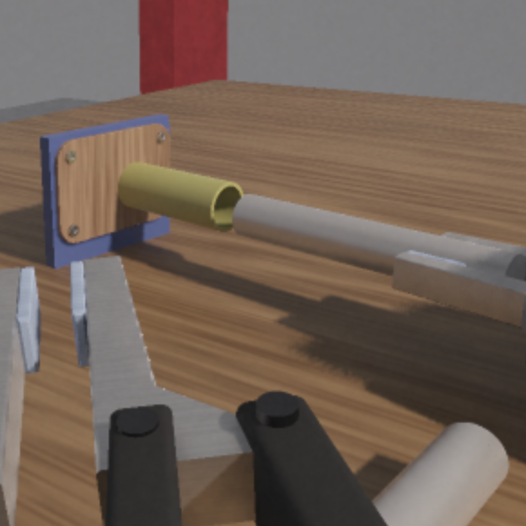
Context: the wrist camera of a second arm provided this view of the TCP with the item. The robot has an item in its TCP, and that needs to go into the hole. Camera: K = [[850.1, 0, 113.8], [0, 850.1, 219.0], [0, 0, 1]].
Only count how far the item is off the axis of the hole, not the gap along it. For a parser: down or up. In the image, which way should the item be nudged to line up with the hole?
up

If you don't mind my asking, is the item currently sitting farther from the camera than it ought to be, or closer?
closer

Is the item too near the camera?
Yes

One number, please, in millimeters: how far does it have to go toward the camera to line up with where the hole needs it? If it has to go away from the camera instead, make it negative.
-3 mm
